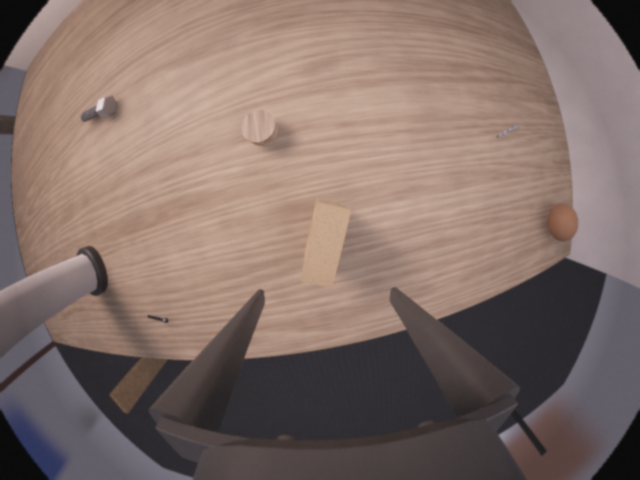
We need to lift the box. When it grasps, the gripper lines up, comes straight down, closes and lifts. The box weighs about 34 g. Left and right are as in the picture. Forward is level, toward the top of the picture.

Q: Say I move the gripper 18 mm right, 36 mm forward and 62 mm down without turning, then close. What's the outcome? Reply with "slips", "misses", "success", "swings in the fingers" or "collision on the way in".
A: success

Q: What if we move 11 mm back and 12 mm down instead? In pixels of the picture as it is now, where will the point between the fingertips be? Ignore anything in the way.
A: [327, 302]

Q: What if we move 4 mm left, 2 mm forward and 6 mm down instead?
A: [322, 291]

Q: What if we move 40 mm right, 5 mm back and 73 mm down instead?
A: [361, 269]

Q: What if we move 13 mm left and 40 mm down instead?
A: [311, 277]
